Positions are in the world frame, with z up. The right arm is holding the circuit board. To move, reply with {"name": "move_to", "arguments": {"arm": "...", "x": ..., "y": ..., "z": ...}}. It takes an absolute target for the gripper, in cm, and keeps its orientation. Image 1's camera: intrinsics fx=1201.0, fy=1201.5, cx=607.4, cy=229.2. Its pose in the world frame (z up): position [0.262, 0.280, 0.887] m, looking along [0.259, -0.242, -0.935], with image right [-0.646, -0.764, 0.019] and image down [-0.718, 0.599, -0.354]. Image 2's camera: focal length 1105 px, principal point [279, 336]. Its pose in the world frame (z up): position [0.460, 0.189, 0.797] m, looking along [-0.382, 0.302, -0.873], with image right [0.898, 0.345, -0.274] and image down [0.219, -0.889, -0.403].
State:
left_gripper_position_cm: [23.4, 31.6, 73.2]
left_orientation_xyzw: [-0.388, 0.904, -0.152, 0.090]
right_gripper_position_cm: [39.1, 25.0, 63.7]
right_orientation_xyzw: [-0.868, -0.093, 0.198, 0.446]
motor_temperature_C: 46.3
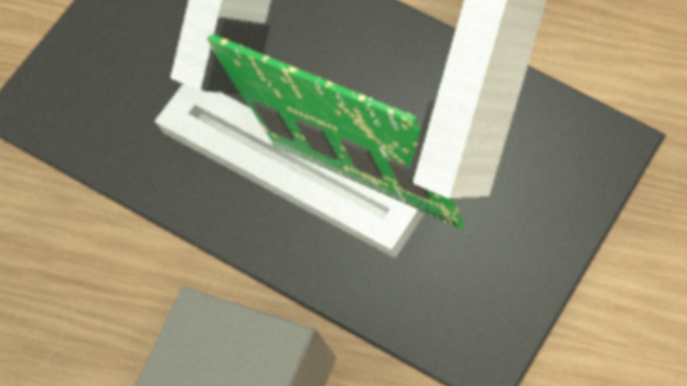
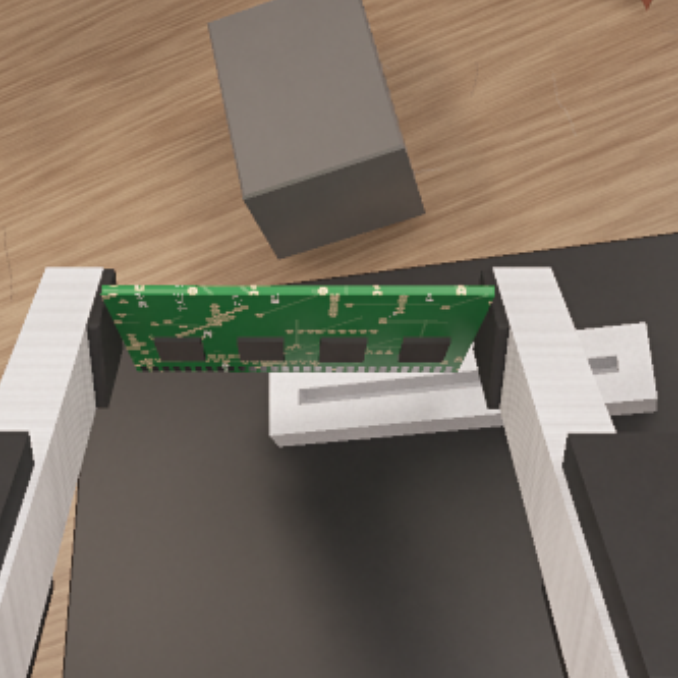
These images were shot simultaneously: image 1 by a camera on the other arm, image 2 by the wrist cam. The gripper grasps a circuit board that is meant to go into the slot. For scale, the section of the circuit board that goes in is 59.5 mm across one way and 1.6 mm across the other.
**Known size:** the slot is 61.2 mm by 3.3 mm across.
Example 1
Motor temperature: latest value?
46.3 C

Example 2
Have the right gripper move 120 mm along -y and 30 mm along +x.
{"name": "move_to", "arguments": {"arm": "right", "x": 42.1, "y": 13.0, "z": 63.7}}
